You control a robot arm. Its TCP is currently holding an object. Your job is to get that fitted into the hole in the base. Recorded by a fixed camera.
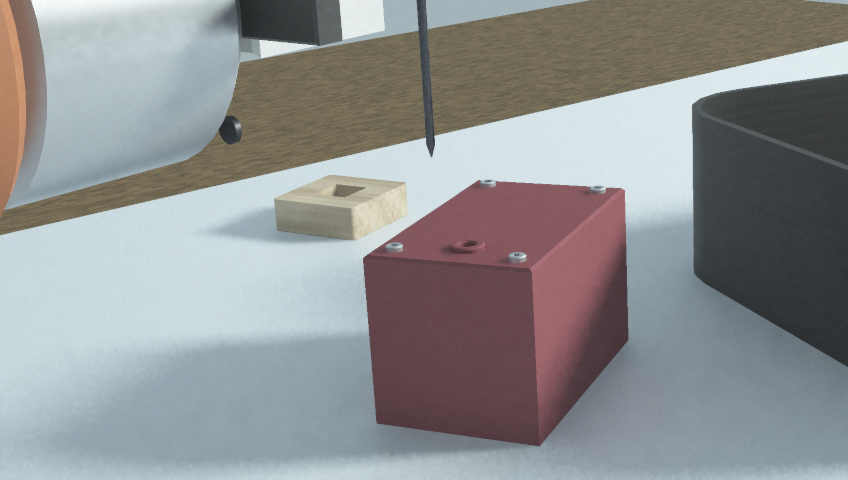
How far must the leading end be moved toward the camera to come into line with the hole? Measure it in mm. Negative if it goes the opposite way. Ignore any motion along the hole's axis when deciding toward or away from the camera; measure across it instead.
-7.0
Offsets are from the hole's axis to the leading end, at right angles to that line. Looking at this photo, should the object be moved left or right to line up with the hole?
It should be moved right.
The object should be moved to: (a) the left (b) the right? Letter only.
b
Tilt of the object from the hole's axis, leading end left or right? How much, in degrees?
0°
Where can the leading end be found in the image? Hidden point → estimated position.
[431, 157]
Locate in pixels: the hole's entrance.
[467, 243]
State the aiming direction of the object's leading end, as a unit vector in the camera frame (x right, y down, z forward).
[0.07, 0.95, 0.30]
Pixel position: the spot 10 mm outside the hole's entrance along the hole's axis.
[464, 201]
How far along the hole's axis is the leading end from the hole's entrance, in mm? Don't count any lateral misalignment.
22.6 mm
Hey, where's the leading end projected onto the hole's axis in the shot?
[461, 147]
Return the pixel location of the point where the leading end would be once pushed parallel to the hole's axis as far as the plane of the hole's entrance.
[437, 254]
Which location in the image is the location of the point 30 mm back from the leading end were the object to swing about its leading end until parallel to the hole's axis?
[422, 21]
